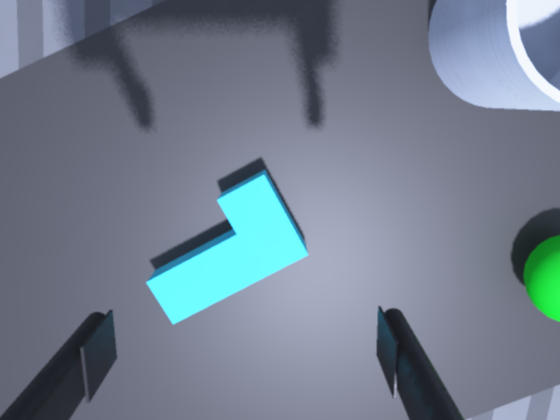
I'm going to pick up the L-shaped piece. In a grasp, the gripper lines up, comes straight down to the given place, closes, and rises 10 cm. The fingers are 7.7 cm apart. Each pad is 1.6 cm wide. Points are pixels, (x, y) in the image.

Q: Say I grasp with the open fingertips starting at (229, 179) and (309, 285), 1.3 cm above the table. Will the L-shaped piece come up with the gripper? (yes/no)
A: yes
